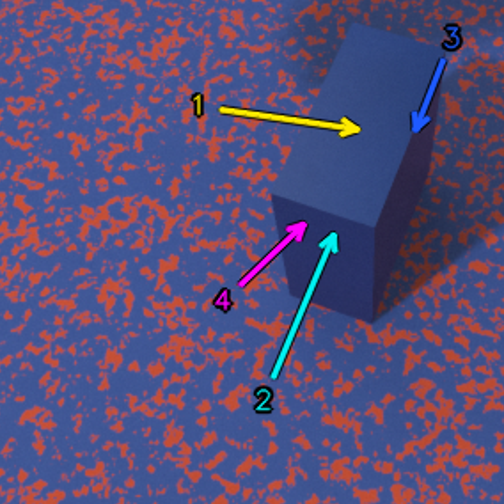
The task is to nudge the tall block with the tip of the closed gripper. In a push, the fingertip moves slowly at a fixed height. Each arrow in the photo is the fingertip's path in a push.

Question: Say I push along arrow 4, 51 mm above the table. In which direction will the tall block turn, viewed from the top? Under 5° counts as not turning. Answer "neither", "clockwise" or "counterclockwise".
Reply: neither
